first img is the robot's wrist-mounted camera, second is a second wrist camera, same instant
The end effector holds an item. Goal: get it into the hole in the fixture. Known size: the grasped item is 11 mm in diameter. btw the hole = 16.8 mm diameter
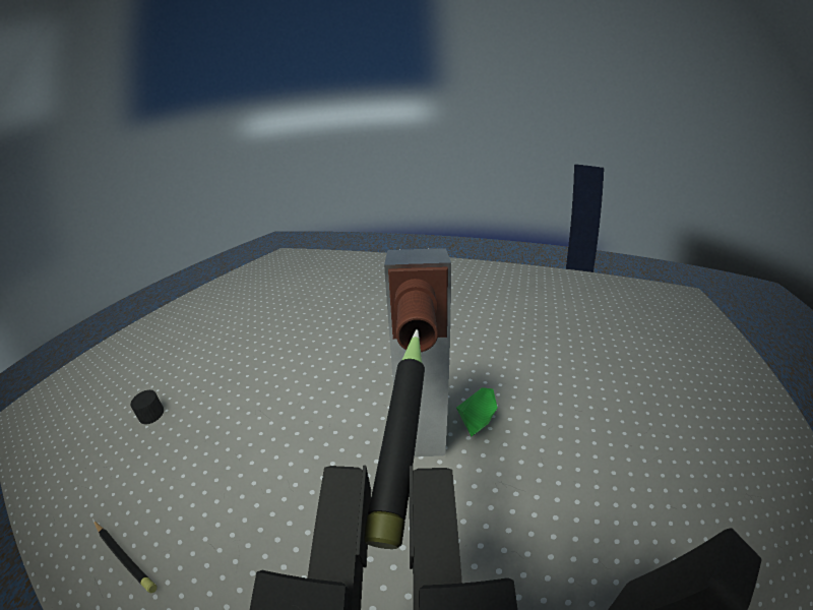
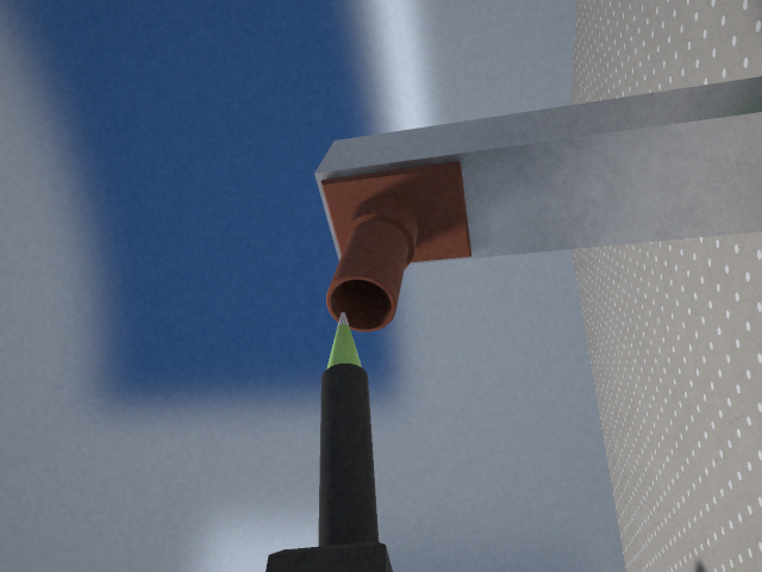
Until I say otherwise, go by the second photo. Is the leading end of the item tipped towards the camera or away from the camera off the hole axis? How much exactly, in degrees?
Towards, 2 deg
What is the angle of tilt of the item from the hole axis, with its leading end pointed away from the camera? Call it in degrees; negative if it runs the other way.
-2
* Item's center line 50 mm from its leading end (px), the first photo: (401, 425)
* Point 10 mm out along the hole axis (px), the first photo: (417, 347)
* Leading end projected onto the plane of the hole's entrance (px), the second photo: (345, 306)
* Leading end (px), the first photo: (416, 331)
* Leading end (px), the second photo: (343, 313)
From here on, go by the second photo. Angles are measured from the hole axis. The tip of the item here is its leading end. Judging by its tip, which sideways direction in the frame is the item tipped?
Left
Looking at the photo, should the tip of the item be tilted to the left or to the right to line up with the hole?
To the right.
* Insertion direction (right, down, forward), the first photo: [0.01, -0.43, 0.90]
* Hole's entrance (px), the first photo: (417, 335)
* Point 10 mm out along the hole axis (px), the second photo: (353, 328)
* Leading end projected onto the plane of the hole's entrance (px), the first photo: (416, 327)
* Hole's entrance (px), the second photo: (360, 305)
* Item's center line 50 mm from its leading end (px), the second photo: (347, 485)
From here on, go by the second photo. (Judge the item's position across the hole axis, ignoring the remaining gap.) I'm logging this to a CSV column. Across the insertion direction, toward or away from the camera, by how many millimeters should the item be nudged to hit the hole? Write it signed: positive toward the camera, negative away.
2.0
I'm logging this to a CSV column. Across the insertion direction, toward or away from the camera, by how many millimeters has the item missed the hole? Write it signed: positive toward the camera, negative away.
-2.0
